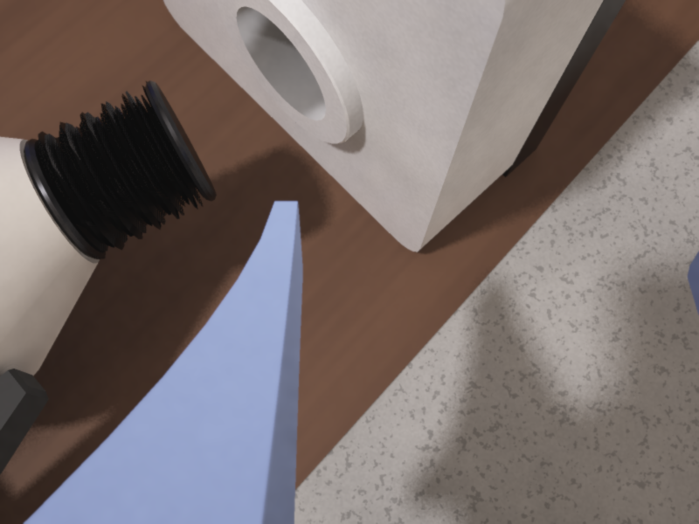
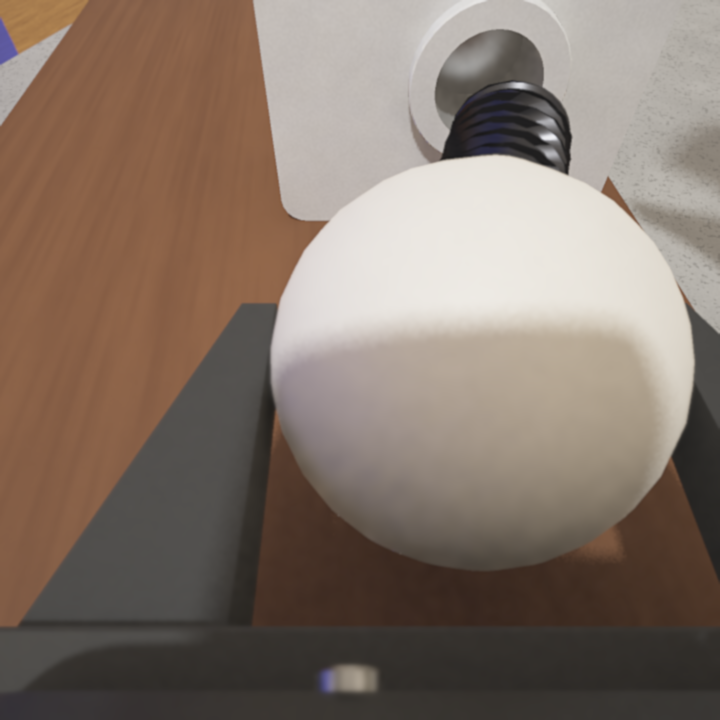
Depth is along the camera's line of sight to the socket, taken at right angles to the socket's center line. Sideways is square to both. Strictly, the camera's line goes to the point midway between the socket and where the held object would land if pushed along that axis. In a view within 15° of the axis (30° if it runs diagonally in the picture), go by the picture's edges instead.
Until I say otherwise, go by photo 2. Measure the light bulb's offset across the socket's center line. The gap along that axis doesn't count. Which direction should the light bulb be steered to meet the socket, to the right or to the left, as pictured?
It should be steered to the left.

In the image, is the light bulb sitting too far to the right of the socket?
Yes

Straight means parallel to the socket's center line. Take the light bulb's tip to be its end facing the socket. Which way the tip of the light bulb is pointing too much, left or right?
It points too much to the right.

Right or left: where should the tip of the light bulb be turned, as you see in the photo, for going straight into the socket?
left
